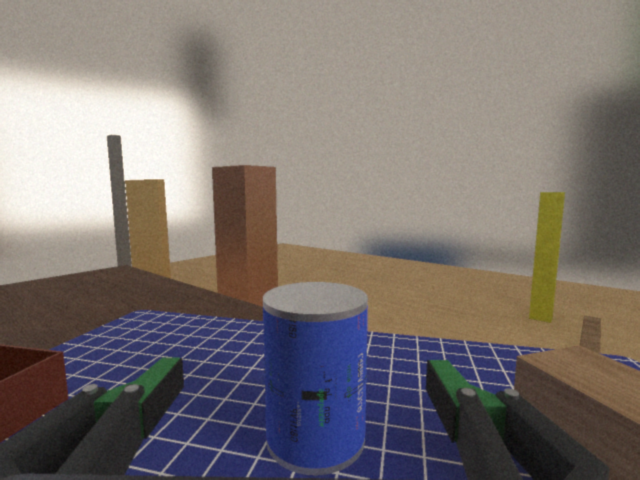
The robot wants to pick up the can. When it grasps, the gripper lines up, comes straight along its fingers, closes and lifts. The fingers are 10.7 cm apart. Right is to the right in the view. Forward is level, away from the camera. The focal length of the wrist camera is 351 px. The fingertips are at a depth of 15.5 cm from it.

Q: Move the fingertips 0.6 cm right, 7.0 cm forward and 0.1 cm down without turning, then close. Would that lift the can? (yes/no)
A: no

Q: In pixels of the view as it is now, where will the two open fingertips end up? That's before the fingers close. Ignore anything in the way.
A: (235, 317) and (403, 318)

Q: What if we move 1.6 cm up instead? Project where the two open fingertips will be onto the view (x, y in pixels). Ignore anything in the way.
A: (181, 338) and (427, 340)

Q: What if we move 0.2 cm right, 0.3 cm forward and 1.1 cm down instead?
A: (190, 391) and (426, 394)

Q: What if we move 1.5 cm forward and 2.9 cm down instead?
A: (198, 411) and (414, 413)

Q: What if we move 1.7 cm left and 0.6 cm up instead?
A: (143, 359) and (386, 361)

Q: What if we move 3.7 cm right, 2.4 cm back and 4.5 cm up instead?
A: (253, 290) and (557, 291)

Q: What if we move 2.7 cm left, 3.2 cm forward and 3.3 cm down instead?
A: (160, 397) and (355, 399)

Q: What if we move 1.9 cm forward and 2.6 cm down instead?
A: (200, 401) and (411, 403)

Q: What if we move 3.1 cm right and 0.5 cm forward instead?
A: (256, 366) and (492, 368)
